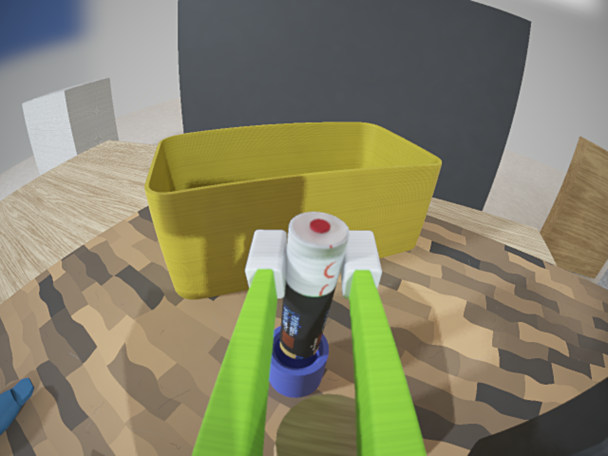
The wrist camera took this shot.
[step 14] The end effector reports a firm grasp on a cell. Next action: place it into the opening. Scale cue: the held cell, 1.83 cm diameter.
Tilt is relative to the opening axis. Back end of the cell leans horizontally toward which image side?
Right
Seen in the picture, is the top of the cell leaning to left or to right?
right
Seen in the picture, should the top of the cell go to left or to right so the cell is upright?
left
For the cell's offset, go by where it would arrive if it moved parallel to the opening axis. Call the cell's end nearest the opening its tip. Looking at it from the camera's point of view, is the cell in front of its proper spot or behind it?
behind
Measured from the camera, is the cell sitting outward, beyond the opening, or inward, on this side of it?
Outward
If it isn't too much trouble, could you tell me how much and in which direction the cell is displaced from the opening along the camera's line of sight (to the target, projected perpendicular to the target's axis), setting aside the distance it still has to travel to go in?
2.4 mm away from the camera
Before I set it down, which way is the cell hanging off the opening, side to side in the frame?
Right
